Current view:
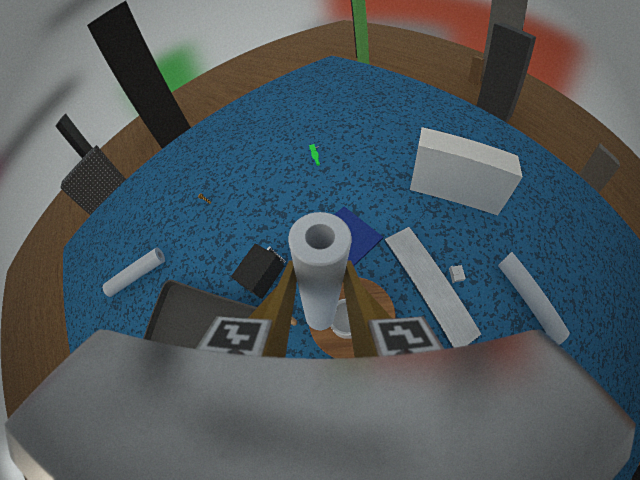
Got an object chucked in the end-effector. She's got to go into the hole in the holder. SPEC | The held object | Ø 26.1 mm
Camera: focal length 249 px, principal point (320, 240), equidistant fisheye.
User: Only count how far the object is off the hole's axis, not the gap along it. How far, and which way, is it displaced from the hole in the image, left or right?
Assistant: 24.0 mm left

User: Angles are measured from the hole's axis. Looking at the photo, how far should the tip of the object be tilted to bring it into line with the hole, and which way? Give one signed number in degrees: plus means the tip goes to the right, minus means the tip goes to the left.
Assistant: 8°

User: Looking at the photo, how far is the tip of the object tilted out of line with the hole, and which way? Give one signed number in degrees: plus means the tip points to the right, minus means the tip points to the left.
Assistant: -8°
